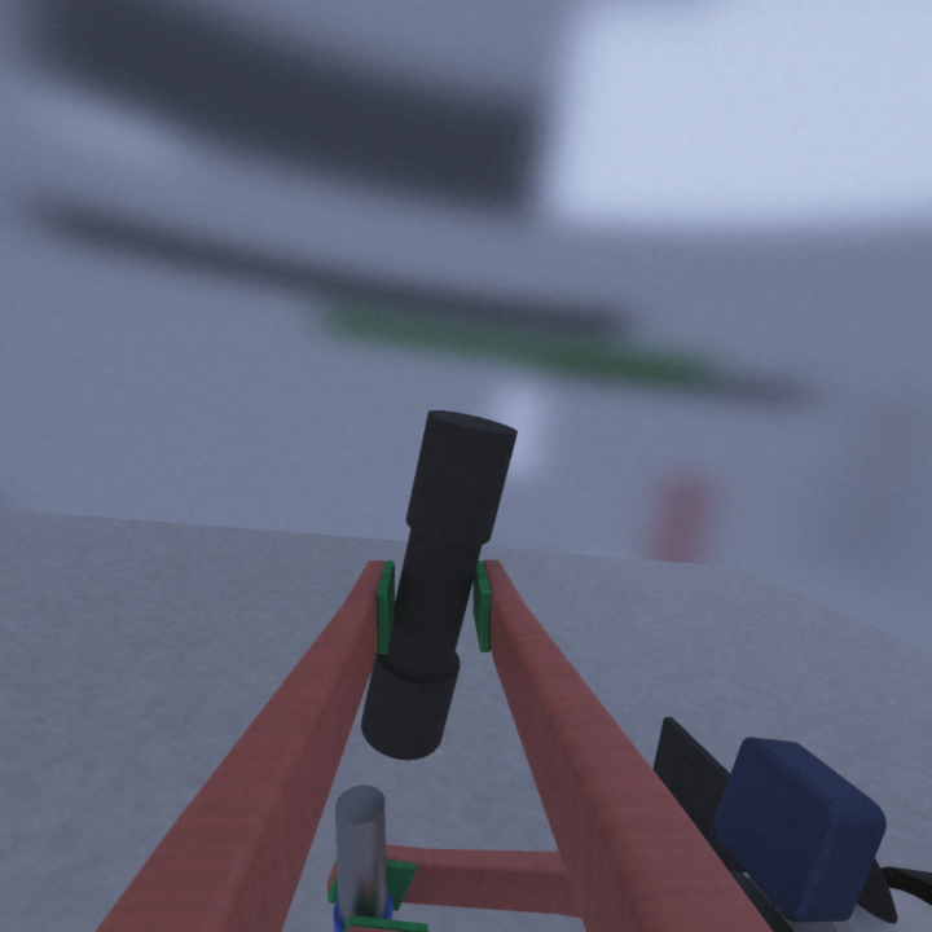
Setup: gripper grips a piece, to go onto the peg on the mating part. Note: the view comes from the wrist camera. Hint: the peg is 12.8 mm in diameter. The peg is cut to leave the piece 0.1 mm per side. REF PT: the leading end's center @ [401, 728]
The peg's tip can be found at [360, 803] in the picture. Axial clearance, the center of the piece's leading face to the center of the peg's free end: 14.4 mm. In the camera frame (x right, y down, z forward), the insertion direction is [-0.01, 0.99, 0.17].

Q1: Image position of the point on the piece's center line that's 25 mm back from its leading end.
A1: [420, 649]
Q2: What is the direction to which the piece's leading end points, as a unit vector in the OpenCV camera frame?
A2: [-0.22, 0.95, 0.24]
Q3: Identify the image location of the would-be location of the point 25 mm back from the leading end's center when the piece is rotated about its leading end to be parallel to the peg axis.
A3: [401, 643]
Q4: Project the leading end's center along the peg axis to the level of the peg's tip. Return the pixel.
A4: [402, 774]
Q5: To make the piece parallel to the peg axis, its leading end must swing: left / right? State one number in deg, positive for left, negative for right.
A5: -11
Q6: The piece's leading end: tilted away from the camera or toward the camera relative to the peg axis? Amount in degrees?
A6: 6° away
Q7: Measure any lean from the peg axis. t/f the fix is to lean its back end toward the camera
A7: false
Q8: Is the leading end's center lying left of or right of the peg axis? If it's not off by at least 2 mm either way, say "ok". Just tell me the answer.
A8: Right
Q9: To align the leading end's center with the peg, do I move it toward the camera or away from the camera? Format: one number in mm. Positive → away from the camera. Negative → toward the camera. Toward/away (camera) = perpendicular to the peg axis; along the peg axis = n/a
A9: -8.8
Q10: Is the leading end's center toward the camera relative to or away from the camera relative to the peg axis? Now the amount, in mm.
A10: 8.8 mm away
